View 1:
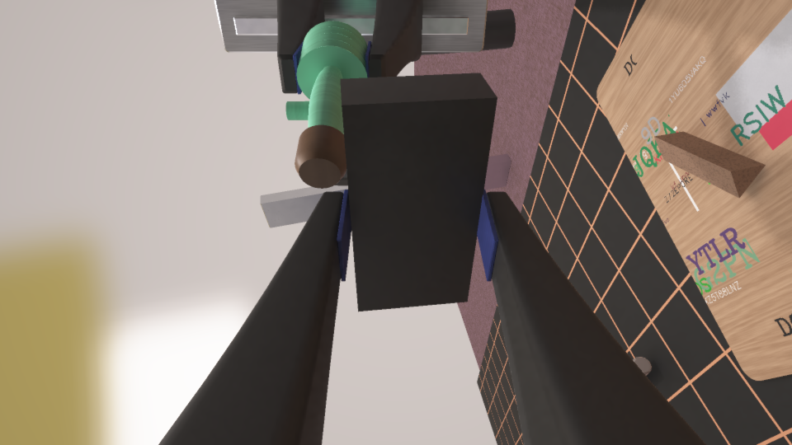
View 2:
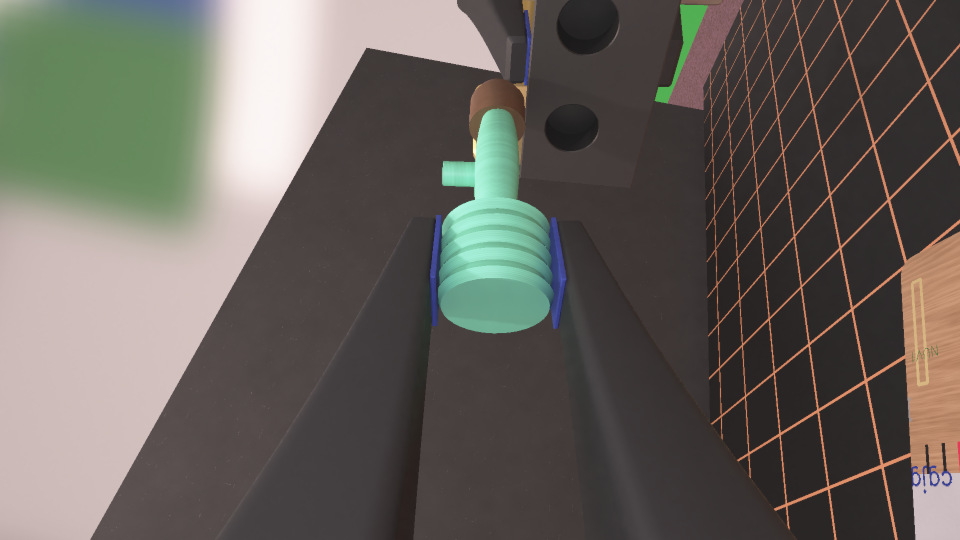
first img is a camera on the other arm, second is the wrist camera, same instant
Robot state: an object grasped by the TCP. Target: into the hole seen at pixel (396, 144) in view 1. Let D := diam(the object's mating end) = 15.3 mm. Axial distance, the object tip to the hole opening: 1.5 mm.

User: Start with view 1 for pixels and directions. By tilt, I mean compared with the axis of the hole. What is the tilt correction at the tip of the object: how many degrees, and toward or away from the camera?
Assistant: 11° toward the camera

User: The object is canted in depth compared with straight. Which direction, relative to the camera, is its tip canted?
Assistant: Away from the camera

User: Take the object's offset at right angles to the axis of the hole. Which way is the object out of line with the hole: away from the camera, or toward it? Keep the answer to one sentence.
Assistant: It is out of line away from the camera.

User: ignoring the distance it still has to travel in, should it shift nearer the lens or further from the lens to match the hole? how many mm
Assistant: nearer the lens, 8.6 mm

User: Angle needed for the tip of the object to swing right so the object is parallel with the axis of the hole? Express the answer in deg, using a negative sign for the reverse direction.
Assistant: 6

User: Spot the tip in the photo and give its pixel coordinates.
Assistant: (319, 173)

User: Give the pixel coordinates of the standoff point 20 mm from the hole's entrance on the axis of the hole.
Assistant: (388, 112)

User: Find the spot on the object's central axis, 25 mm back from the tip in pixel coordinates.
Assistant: (326, 120)

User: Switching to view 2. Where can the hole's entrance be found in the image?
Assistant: (571, 129)

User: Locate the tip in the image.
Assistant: (497, 96)

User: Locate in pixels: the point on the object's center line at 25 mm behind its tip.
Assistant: (496, 159)

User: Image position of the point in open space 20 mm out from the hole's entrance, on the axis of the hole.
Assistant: (571, 167)

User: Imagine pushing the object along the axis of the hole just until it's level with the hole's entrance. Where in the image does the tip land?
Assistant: (498, 93)

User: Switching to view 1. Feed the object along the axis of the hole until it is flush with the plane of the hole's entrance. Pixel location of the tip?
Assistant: (319, 176)

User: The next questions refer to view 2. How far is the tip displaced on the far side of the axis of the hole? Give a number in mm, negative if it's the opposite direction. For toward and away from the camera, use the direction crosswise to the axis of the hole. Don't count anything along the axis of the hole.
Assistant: -9.3

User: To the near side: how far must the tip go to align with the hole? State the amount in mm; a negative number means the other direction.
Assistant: -9.3
